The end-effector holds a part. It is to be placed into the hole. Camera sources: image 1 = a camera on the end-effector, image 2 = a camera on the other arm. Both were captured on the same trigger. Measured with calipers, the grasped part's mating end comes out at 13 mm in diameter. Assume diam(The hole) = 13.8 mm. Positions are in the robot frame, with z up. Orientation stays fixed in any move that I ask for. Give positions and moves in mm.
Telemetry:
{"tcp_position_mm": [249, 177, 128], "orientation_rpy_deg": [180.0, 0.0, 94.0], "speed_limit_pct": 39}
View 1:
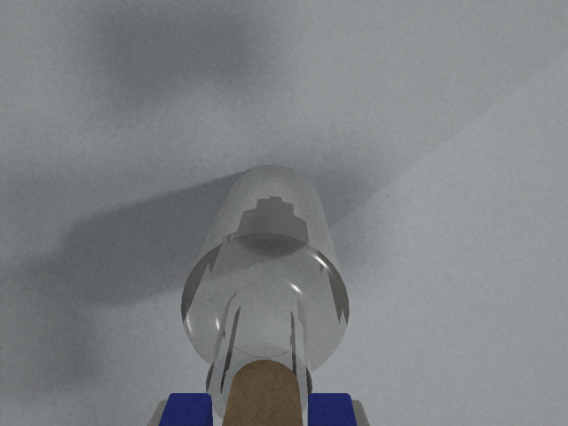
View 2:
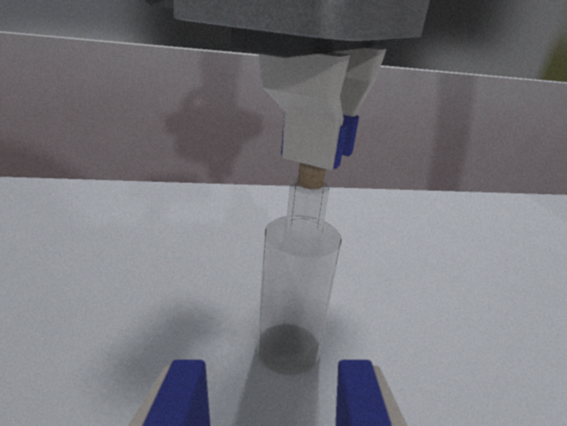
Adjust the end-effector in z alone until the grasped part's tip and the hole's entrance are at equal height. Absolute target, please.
[249, 177, 128]
